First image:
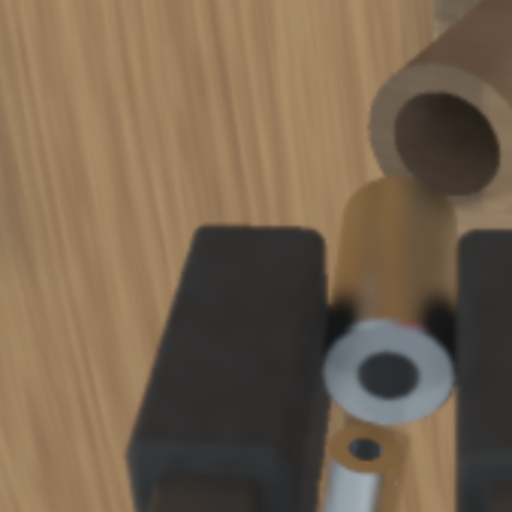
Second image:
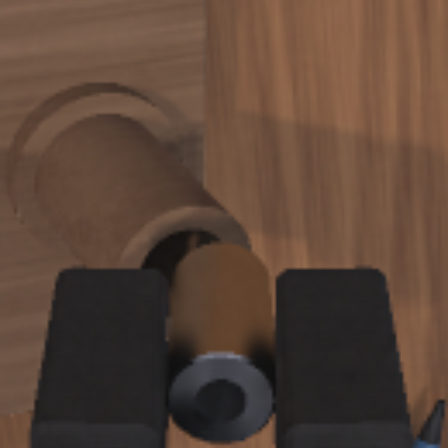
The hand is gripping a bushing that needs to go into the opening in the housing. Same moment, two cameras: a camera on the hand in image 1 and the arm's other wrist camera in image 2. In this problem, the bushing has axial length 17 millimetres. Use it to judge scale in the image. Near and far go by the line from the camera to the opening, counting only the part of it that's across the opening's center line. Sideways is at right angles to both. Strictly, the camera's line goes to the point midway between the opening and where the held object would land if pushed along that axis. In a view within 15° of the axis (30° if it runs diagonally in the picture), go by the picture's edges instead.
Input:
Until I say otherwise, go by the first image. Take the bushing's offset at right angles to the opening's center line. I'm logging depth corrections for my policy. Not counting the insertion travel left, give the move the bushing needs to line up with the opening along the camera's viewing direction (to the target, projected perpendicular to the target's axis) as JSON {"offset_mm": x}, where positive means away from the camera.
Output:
{"offset_mm": -2.1}
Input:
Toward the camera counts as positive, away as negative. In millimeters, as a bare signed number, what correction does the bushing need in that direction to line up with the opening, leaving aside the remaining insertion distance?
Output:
2.1
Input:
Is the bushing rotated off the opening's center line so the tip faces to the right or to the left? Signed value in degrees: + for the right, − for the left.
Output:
-19.3
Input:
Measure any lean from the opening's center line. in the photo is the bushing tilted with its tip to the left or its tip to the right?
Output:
left
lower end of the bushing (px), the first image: (399, 225)
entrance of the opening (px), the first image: (446, 144)
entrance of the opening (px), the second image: (184, 273)
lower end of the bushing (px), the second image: (221, 286)
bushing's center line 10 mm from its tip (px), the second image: (221, 351)
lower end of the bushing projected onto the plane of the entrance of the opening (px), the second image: (184, 245)
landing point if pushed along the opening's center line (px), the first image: (446, 177)
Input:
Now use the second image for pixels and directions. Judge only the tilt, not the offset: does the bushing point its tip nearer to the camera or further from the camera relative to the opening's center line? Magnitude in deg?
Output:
15.1° further
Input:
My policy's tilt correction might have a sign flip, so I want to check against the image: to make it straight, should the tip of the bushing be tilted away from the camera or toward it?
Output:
The tip should be tilted toward the camera.
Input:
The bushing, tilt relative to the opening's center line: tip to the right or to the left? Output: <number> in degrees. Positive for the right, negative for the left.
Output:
+19.0
